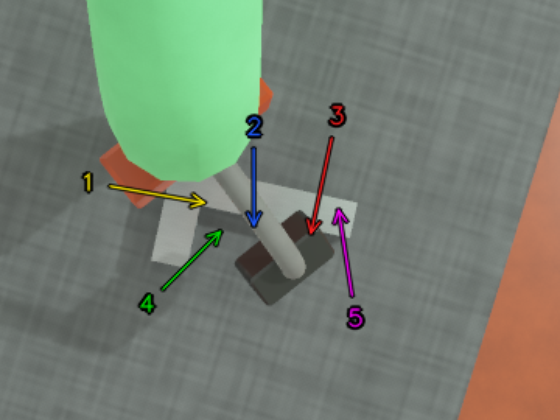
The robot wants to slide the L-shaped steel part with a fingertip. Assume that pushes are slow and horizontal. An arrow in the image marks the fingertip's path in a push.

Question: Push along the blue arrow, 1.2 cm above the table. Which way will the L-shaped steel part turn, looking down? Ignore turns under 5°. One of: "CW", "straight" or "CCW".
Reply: CW

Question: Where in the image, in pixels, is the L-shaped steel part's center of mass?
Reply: [239, 209]

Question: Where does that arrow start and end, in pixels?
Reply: From [253, 148] to [253, 225]
